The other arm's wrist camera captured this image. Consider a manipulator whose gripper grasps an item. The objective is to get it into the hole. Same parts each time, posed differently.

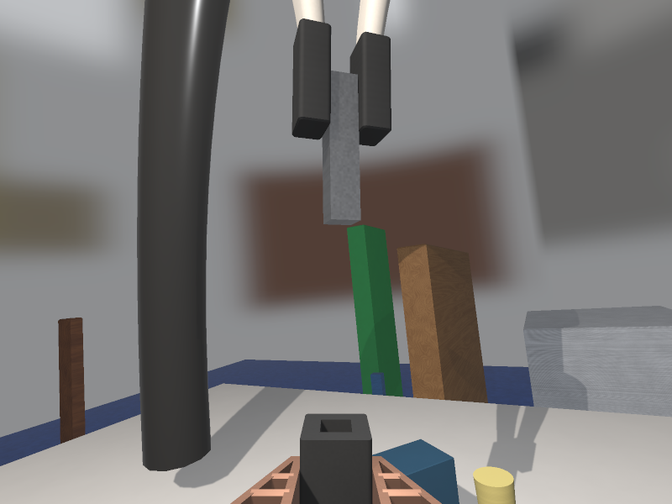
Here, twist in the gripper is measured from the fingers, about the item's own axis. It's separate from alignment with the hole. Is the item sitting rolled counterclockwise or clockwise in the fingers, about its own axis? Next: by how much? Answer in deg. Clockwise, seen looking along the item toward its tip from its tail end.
0 degrees
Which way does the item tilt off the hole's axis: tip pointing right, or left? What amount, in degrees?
right, 1 degree
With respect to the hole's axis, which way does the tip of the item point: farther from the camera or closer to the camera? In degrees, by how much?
0 degrees
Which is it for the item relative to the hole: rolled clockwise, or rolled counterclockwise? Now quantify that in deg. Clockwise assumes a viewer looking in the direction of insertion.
counterclockwise, 16 degrees
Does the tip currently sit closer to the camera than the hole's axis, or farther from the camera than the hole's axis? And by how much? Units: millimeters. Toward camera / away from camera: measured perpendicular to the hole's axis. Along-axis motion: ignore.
closer, 4.6 mm
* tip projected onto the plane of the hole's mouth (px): (341, 431)

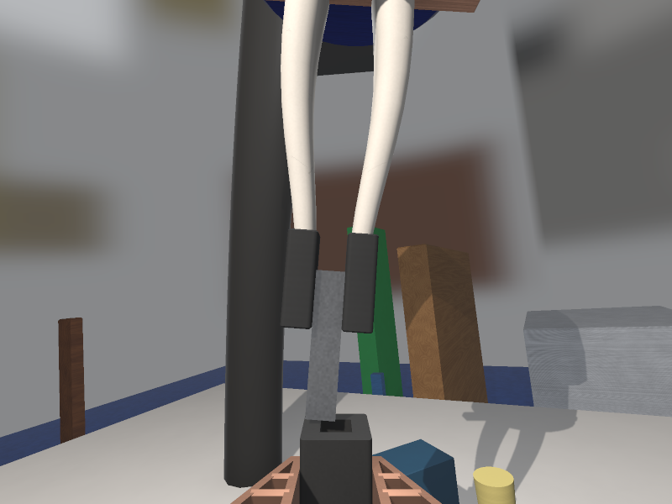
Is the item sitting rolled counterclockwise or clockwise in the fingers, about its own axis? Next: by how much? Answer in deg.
0 degrees
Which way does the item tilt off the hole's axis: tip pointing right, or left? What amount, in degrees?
left, 4 degrees
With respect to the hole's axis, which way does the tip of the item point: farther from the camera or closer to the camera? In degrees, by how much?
0 degrees
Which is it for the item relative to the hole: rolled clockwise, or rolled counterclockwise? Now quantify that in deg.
0 degrees
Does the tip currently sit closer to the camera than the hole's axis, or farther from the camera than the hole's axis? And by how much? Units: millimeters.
farther, 4.7 mm
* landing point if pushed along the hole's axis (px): (320, 419)

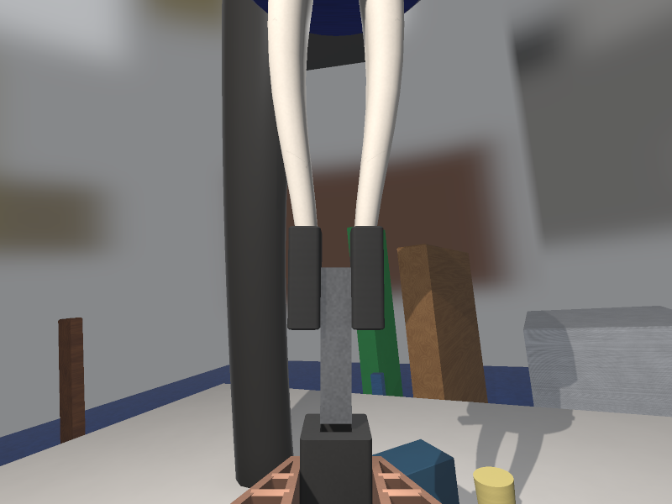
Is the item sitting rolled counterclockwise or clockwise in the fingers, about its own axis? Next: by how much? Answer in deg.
0 degrees
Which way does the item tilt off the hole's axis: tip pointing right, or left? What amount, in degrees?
0 degrees
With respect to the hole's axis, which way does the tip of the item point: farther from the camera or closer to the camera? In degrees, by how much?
0 degrees
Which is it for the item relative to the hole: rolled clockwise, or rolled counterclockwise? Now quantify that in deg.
0 degrees
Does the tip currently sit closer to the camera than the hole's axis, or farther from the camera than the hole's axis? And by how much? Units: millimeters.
0.0 mm
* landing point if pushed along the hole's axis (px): (335, 425)

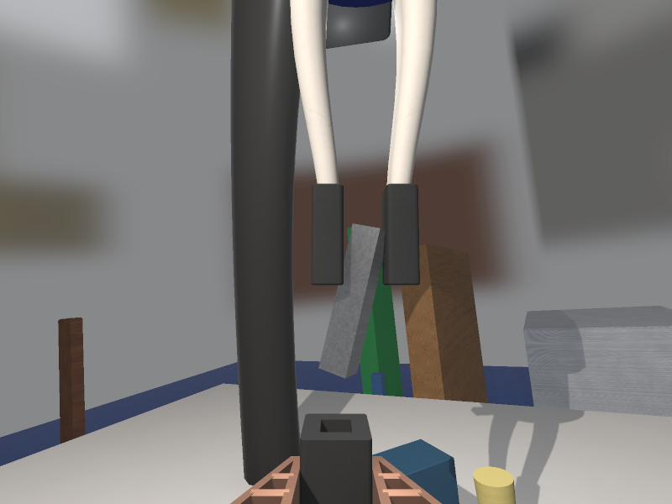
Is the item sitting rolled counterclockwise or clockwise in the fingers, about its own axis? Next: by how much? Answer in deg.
clockwise, 25 degrees
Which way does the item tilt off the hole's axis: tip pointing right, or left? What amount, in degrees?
left, 13 degrees
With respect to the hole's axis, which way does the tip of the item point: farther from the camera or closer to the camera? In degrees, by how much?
farther, 2 degrees
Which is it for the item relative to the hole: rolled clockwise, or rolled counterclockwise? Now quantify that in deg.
clockwise, 25 degrees
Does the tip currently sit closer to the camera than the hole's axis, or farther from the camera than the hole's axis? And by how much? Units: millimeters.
farther, 1.2 mm
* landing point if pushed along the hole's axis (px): (338, 424)

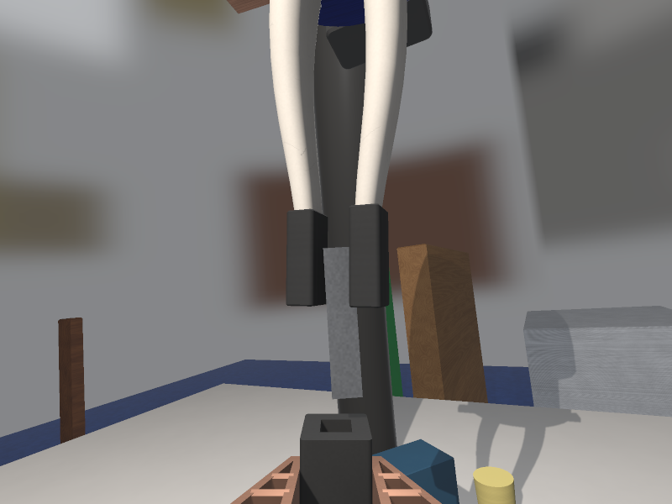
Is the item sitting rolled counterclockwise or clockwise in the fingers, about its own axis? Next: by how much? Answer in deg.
counterclockwise, 22 degrees
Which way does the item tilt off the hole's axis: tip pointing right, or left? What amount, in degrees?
right, 4 degrees
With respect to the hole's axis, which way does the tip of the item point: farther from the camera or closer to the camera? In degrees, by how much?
0 degrees
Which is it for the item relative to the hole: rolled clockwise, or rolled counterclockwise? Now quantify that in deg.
counterclockwise, 1 degree
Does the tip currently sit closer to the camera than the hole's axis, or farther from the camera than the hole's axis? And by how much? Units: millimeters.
farther, 2.5 mm
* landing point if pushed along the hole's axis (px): (346, 422)

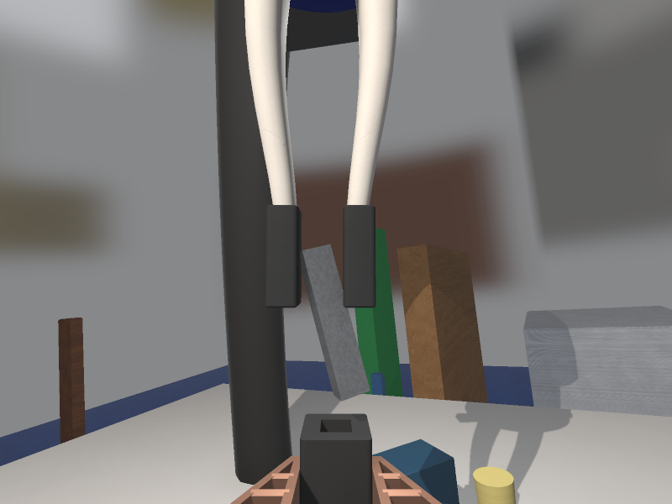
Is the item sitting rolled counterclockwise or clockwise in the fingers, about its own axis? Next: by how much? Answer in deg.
counterclockwise, 16 degrees
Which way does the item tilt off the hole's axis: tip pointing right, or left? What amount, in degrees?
right, 15 degrees
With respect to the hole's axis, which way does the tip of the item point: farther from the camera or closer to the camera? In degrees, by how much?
closer, 2 degrees
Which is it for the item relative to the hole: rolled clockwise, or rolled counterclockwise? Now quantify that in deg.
counterclockwise, 16 degrees
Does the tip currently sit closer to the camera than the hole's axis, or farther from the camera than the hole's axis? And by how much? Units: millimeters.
closer, 0.3 mm
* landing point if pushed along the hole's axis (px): (351, 426)

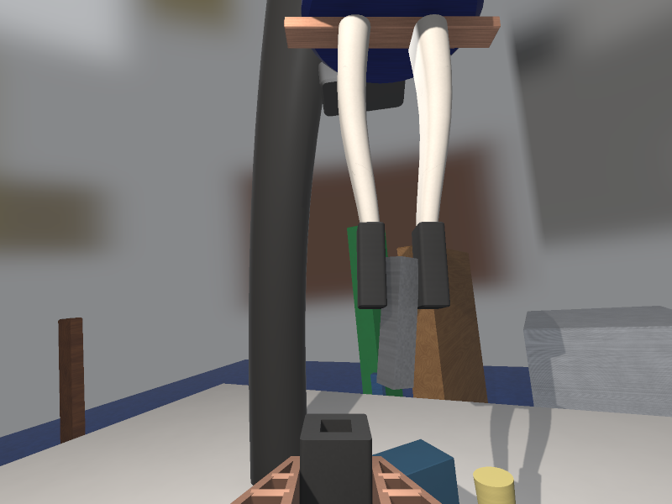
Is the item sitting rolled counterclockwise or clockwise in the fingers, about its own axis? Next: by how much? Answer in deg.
counterclockwise, 31 degrees
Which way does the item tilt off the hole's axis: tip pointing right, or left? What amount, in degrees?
left, 4 degrees
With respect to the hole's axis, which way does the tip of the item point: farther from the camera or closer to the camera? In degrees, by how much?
closer, 1 degree
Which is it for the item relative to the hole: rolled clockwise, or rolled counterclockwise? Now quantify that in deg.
counterclockwise, 31 degrees
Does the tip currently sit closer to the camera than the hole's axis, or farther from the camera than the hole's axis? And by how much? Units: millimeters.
farther, 20.0 mm
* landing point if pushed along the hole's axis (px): (395, 405)

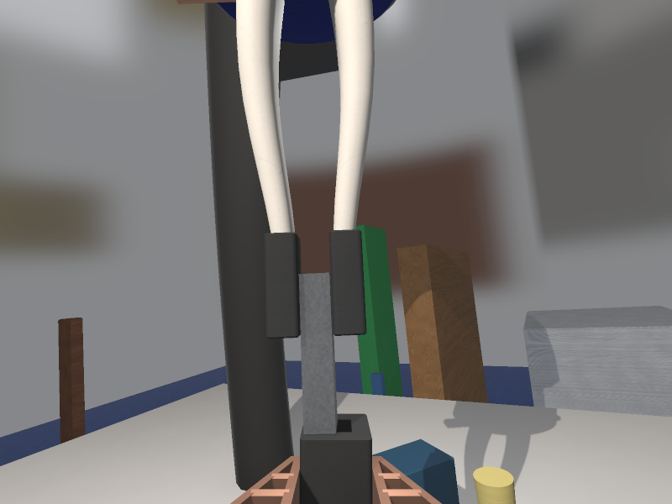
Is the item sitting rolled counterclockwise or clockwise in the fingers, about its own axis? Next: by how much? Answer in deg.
clockwise, 3 degrees
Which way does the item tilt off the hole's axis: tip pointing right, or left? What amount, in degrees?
right, 2 degrees
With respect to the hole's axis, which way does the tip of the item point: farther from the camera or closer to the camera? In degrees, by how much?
closer, 1 degree
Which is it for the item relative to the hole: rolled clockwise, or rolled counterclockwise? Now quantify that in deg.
clockwise, 3 degrees
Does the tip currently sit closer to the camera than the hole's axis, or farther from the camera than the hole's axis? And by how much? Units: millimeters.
closer, 2.7 mm
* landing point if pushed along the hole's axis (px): (321, 429)
